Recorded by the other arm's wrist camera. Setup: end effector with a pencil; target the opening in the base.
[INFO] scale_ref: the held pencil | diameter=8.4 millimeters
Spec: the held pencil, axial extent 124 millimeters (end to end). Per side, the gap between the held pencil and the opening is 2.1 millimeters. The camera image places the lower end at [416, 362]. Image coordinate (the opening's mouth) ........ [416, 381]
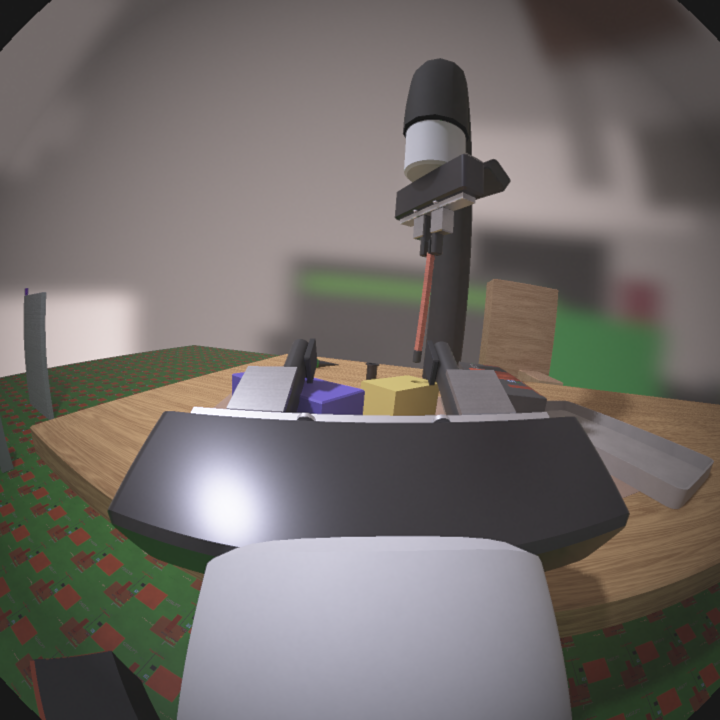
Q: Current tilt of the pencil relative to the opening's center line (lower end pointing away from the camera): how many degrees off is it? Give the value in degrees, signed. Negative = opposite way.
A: 3.5

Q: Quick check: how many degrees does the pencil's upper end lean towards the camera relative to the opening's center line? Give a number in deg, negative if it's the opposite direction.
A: 3.5

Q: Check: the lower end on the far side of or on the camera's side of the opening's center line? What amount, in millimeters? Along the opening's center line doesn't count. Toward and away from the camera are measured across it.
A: Hard to tell from this view: somewhere between 9.0 mm to the camera's side and 13.0 mm to the far side. A closer look or another angle would help.

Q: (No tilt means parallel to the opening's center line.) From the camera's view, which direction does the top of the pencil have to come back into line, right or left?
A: Left

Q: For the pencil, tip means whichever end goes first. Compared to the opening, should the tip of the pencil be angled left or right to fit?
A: Right.

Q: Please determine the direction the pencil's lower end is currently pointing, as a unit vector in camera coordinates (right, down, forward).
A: [-0.12, 0.97, 0.22]

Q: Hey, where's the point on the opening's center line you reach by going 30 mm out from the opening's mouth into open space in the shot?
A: [420, 352]

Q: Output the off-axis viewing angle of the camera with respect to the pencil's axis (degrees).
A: 78.9

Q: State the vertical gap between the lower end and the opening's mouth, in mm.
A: 19.8

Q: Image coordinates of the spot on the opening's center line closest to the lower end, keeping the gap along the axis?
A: [419, 362]

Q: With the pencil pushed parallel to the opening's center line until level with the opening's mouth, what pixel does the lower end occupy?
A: [414, 381]

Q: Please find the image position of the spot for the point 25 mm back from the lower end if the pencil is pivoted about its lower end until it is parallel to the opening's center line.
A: [419, 337]
